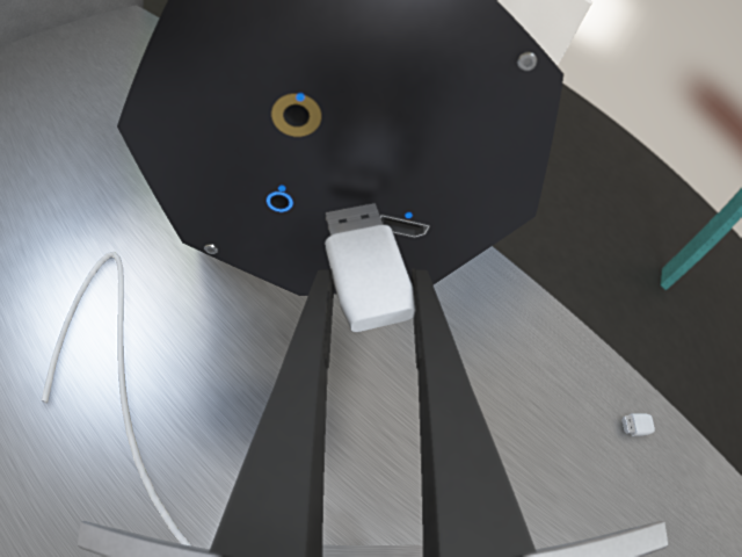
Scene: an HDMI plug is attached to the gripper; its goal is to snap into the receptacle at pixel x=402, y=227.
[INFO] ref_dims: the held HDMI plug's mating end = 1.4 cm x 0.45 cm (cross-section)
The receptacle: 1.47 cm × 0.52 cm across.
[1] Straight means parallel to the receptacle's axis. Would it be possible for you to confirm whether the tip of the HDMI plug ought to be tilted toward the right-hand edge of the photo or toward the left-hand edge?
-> It ought to be tilted toward the right-hand edge.
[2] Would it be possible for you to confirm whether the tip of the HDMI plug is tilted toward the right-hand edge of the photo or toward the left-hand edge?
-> It is tilted toward the left-hand edge.
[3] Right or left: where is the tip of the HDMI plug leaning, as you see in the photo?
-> left
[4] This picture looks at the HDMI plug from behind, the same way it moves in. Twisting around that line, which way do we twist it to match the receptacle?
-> Clockwise.
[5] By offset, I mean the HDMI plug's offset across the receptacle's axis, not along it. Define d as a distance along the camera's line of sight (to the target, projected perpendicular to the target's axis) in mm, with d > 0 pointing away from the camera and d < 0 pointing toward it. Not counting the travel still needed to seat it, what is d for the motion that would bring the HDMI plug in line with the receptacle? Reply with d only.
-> 10.0
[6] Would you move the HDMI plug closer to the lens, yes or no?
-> No
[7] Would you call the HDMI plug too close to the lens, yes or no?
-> Yes
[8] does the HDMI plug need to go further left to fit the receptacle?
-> no
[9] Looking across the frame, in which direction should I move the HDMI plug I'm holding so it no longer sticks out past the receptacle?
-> To the right.
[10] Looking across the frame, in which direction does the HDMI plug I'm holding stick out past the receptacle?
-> To the left.
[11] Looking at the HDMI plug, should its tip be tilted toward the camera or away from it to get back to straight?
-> away
